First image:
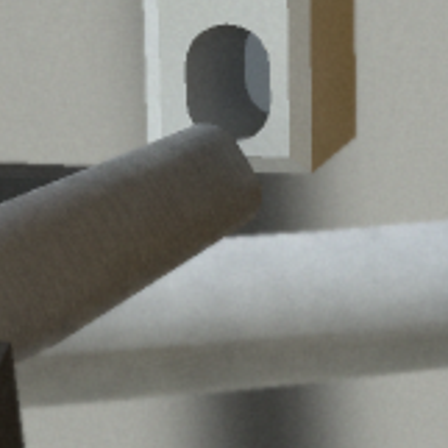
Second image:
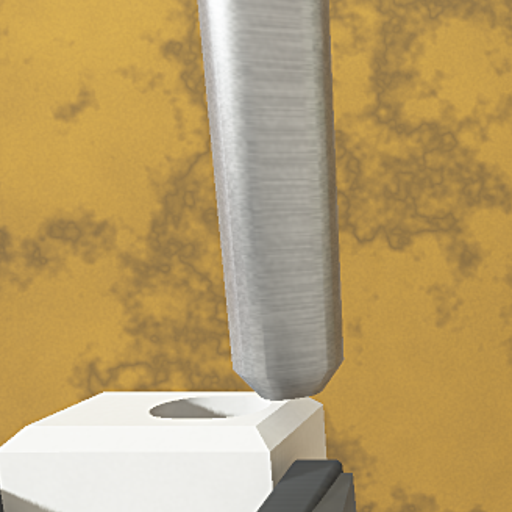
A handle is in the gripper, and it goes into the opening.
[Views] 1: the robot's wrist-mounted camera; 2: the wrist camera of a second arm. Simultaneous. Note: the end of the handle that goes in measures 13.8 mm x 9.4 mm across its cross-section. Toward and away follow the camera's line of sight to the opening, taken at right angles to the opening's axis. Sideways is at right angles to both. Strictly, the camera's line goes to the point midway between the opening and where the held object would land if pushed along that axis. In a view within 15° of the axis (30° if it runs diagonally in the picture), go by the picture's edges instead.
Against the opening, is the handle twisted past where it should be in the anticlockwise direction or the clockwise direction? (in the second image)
anticlockwise

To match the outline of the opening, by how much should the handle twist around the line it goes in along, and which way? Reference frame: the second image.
Clockwise, 31°.

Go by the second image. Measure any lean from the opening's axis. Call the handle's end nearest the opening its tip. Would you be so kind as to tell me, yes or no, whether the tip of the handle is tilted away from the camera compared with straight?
Yes
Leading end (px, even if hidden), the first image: (228, 170)
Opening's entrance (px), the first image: (228, 84)
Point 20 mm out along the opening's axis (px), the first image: (187, 97)
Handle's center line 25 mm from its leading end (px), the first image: (141, 215)
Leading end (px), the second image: (291, 390)
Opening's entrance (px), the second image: (210, 406)
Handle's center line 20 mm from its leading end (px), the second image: (281, 241)
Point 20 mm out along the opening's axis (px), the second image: (196, 255)
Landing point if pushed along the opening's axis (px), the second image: (292, 406)
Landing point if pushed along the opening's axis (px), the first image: (232, 168)
